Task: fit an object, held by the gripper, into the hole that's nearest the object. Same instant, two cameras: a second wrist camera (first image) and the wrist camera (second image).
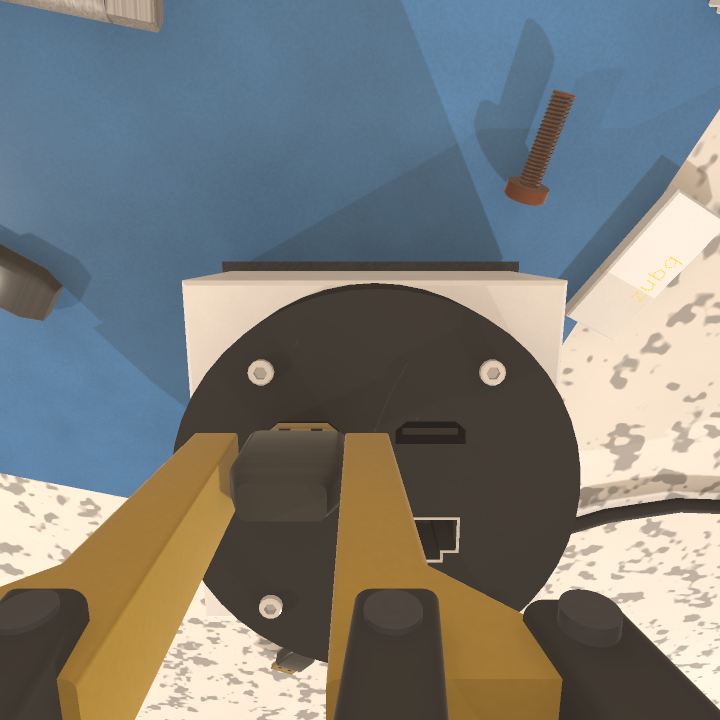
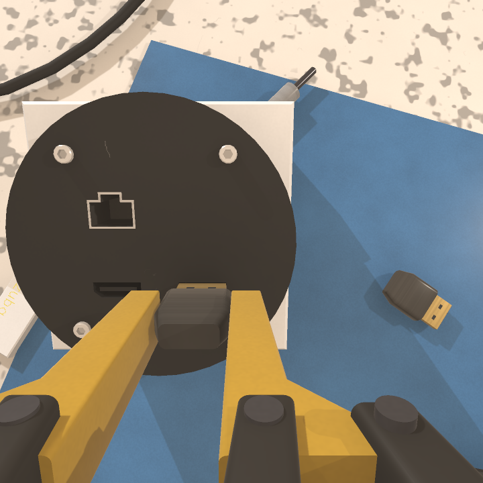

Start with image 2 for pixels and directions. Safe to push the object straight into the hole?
Yes. It's lined up and straight, so slide it straight in.
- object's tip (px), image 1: (303,433)
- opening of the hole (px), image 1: (303,432)
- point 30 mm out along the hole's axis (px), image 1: (281,505)
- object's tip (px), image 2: (202,290)
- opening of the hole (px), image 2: (202,290)
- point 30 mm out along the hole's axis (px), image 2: (187,338)
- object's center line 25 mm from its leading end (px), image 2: (191,328)
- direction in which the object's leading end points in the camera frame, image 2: [0.00, -0.21, 0.98]
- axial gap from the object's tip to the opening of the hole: 0.02 cm
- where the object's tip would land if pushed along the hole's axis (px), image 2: (202,289)
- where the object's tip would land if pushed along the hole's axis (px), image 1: (303,432)
